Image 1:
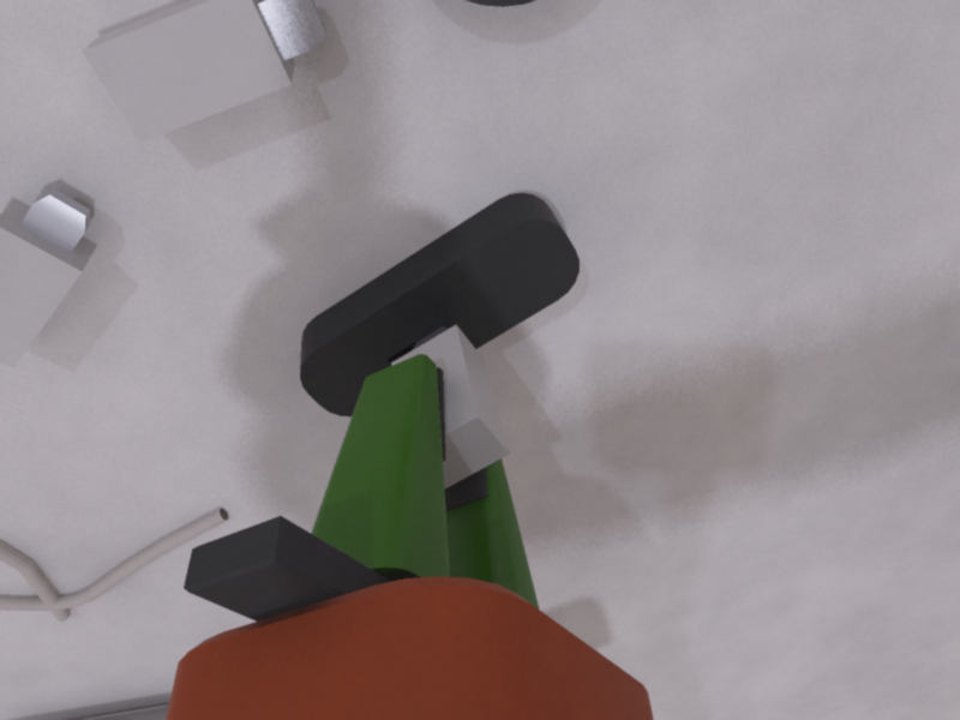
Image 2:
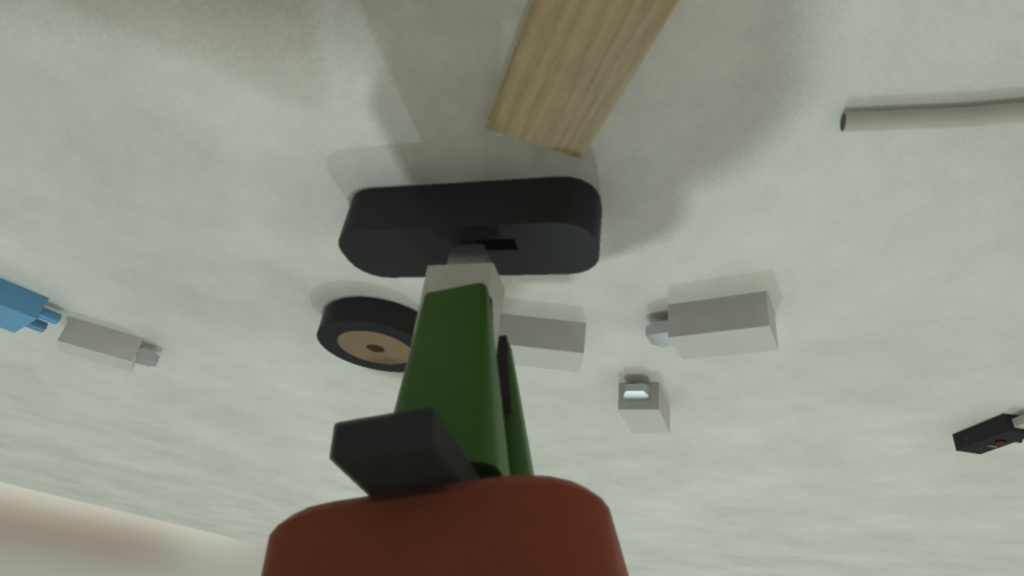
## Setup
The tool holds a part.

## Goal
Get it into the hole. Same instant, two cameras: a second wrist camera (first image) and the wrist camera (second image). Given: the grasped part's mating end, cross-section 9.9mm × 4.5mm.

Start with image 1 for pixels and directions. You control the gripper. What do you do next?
Shift the part 6.0 mm to the left and 3.6 mm away from the viewer. Then guide it straight in.
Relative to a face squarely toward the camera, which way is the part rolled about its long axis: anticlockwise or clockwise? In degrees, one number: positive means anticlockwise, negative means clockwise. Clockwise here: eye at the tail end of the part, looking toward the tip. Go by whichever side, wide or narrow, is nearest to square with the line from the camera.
24
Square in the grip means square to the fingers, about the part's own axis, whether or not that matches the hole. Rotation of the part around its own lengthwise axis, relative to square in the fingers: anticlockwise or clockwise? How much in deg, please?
Clockwise, 1°
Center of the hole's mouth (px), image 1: [410, 355]
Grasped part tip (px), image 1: [434, 338]
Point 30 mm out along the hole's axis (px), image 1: [425, 441]
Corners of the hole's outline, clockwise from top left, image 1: [386, 359], [423, 337], [434, 350], [398, 372]
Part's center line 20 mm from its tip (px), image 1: [444, 392]
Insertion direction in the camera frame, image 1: [-0.18, -0.58, 0.79]
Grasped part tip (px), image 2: [471, 248]
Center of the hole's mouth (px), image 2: [497, 244]
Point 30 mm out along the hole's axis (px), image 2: [479, 350]
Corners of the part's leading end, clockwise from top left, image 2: [457, 245], [482, 243], [486, 251], [461, 252]
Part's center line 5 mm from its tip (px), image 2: [469, 264]
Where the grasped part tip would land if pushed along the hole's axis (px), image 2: [472, 247]
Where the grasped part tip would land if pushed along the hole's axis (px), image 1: [433, 337]
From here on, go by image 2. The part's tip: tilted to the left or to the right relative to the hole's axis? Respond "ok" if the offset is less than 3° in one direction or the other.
ok
